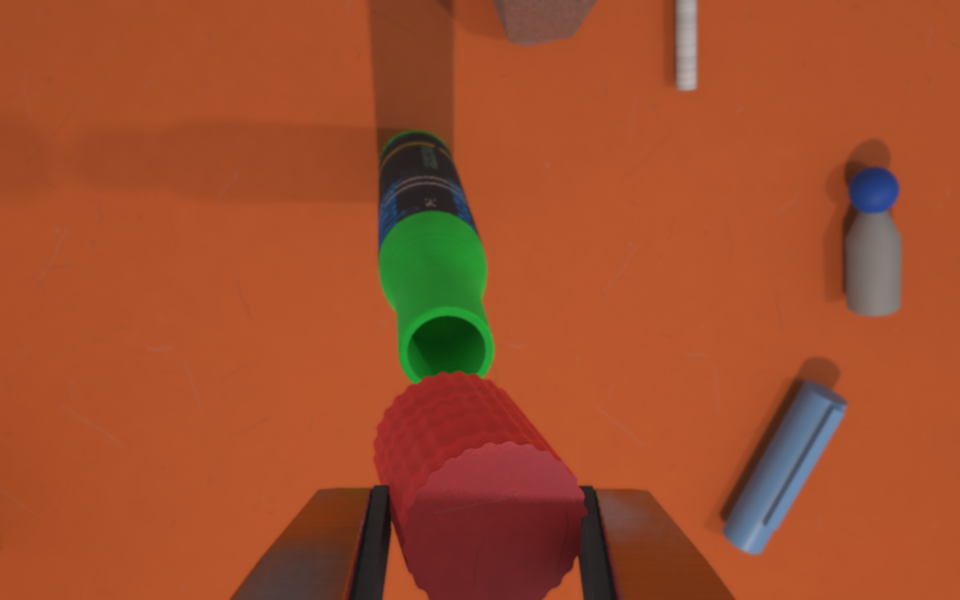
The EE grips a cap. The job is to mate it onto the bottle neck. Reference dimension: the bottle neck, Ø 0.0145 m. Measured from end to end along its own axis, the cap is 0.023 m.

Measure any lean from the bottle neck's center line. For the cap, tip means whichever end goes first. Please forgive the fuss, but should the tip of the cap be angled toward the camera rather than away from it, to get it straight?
Yes

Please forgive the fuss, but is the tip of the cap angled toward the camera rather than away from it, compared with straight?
No

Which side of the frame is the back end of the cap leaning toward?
Right

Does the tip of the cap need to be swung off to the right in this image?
Yes.

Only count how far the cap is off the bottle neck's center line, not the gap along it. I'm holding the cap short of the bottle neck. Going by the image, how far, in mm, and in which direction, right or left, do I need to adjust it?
1 mm, right

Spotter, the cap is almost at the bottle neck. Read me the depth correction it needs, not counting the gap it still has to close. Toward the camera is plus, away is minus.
+1 mm

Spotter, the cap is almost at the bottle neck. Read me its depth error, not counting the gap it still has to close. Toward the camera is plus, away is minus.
-1 mm

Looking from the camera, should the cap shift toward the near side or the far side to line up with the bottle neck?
Near side
